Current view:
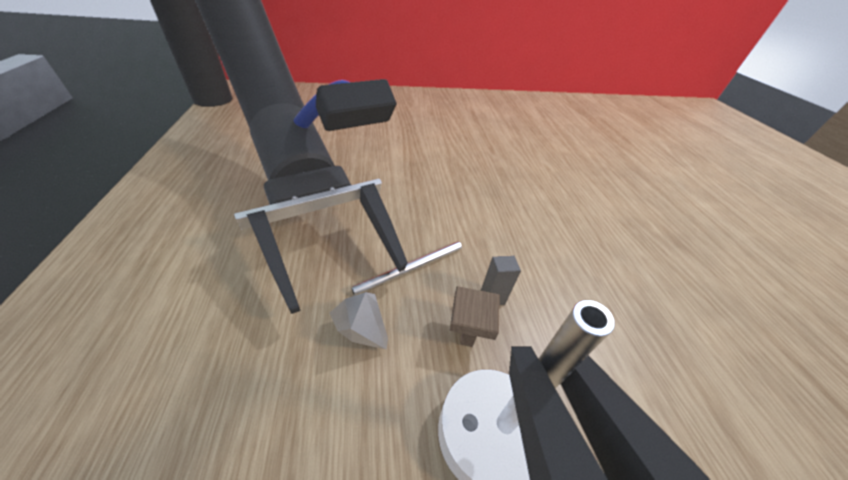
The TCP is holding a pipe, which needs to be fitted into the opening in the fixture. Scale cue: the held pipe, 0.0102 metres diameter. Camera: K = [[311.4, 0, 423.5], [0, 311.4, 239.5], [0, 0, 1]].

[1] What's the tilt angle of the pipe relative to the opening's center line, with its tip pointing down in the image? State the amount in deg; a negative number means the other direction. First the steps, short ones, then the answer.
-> Tip at (505, 423)
50 mm back along its center line: (528, 396)
If it were straight, that would be at (536, 390)
The difference has a component of 6.4 px down in the image
At about 2.52 px/mm, that's 6.4 / 2.52 = 2.5 mm
Its back end leans asin(2.5 / 50) = 3° that way, so its tip points up in the image
Final answer: -3
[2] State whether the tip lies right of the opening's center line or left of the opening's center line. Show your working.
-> Tip at (505, 423), opening at (470, 422)
Gap along the axis ≈ 30.4 mm
Pushed straight in, it lands at (492, 437)
Its miss has a component of 20.8 px right
Scale that way ≈ 1.58 px/mm
Offset = 20.8 / 1.58 = 13.2 mm
Final answer: right
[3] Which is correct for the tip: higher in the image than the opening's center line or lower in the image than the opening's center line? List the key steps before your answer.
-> Tip at (505, 423), opening at (470, 422)
Gap along the axis ≈ 30.4 mm
Pushed straight in, it lands at (492, 437)
Its miss has a component of 14.9 px down in the image
Scale that way ≈ 1.84 px/mm
Offset = 14.9 / 1.84 = 8.1 mm
Final answer: lower
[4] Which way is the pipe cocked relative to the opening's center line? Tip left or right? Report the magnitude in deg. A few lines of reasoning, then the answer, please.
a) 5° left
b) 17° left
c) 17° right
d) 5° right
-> Tip at (505, 423)
50 mm back along its center line: (528, 396)
If it were straight, that would be at (536, 390)
The difference has a component of 9.5 px left
At about 2.28 px/mm, that's 9.5 / 2.28 = 4.2 mm
Its back end leans asin(4.2 / 50) = 5° that way, so its tip points right
Final answer: d
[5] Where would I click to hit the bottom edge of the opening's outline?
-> (471, 431)
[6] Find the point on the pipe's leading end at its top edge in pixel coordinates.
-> (504, 413)
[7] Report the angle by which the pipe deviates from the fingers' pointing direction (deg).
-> 61
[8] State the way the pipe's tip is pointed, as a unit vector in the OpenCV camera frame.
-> [0.01, 0.67, 0.74]
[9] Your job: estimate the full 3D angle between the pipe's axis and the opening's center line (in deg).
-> 6
